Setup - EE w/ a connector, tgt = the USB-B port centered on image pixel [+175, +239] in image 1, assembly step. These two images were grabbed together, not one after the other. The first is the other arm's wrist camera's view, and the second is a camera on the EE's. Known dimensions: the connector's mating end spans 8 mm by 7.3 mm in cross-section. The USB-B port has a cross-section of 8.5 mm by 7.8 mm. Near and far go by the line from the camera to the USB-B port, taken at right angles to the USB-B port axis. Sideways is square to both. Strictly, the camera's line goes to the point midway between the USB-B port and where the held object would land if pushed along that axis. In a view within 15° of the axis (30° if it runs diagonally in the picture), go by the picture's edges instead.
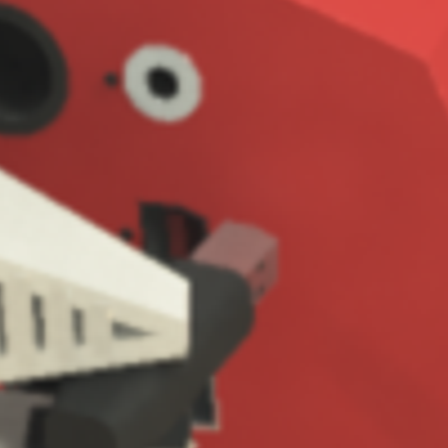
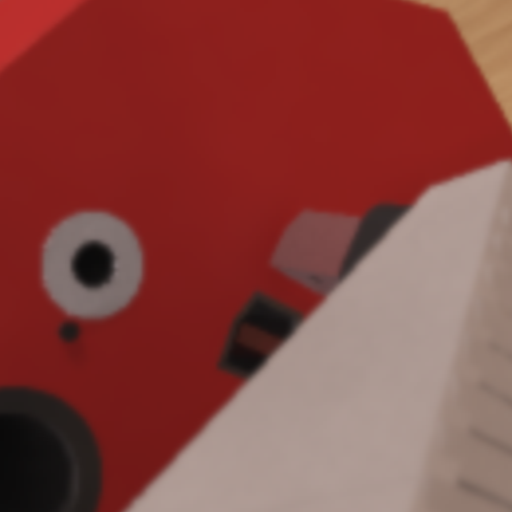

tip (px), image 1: x=252, y=253
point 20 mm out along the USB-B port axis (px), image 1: x=119, y=314
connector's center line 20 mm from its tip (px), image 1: x=184, y=329
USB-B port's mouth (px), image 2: x=266, y=341
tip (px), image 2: x=306, y=250
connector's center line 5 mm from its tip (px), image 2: x=336, y=254
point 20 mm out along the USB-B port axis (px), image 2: x=398, y=352
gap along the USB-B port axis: 1.6 mm
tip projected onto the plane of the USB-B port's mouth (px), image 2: x=297, y=250
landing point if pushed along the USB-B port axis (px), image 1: x=256, y=247
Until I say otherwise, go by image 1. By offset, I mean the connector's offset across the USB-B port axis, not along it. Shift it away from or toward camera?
Away
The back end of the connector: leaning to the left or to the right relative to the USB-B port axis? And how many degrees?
5° left
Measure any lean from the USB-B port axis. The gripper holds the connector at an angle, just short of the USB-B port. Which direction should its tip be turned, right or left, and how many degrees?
Left, 5 degrees
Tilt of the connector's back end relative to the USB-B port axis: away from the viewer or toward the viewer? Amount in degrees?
3° away
